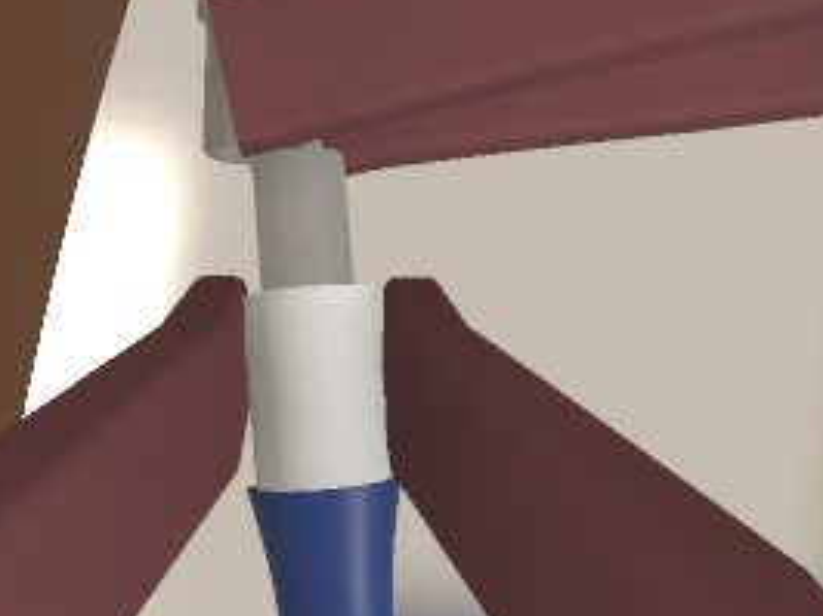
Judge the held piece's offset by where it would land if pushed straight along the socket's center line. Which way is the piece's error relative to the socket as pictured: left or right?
Right
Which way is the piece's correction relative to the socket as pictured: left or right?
Left
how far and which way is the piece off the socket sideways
5.1 mm right
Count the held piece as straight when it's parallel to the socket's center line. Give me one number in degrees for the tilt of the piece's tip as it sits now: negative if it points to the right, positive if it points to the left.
+5°
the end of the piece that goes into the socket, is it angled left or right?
left
